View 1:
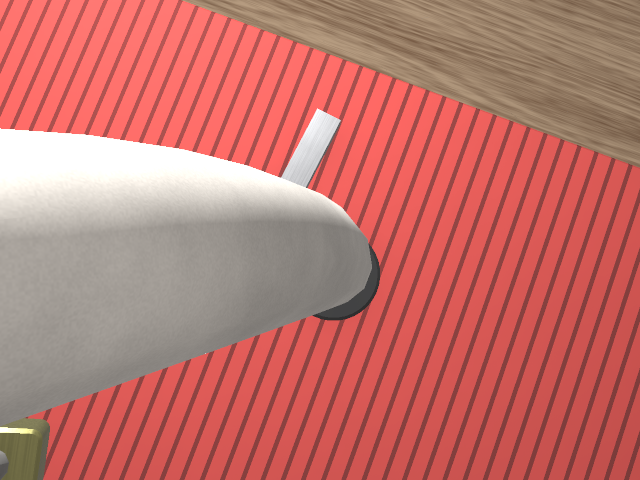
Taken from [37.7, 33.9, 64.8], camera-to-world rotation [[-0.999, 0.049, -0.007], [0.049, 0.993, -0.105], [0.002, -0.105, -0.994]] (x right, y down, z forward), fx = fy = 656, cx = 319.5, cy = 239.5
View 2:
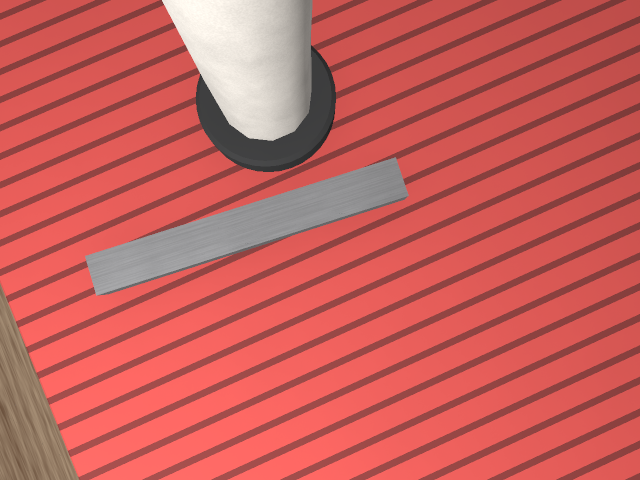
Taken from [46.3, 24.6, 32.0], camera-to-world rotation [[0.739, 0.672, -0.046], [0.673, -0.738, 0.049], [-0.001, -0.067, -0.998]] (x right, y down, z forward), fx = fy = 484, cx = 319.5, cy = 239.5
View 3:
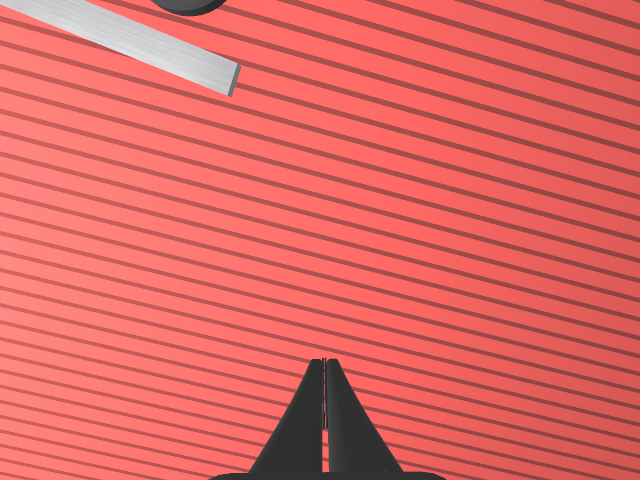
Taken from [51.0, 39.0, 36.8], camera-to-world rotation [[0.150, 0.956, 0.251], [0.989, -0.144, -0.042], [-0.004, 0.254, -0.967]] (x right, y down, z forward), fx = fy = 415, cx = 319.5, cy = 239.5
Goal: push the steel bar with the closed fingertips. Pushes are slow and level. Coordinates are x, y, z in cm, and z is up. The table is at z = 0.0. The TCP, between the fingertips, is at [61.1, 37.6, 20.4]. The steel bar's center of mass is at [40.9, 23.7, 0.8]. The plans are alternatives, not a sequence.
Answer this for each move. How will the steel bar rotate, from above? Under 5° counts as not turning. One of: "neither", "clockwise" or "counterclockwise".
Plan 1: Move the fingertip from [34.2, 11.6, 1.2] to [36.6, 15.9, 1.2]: neither
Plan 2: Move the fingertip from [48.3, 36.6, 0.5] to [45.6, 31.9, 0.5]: neither
